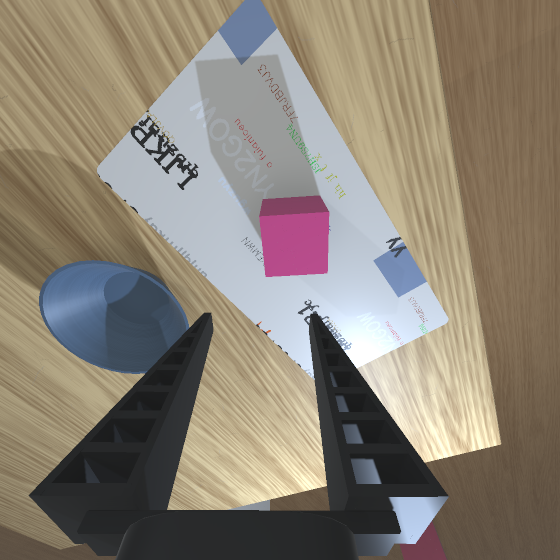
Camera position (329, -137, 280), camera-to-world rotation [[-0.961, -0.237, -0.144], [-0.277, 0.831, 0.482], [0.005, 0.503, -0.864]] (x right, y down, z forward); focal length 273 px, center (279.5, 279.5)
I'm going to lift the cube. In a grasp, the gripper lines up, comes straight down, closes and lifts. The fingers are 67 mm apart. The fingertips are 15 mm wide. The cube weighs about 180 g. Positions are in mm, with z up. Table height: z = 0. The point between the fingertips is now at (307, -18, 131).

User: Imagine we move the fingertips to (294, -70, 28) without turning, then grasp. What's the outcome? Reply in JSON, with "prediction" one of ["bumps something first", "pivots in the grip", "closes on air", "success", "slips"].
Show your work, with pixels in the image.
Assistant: Open fingertips: (258, 212) and (330, 213)
Their height above the table: 28 mm
Way in: clear.
The fingers overlap it by 30 mm from their tips.
Width at the pads: 58 mm
Once gripped, the pads press on it head-on.
Weight: about 180 g
Center of mass: (293, 234), 23 mm horizontally from the middle of where it's gripped
The pads can hold that.
Answer: {"prediction": "success"}

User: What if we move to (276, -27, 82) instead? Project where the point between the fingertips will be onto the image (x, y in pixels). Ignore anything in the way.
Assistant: (303, 284)

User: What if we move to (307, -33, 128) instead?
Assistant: (266, 302)
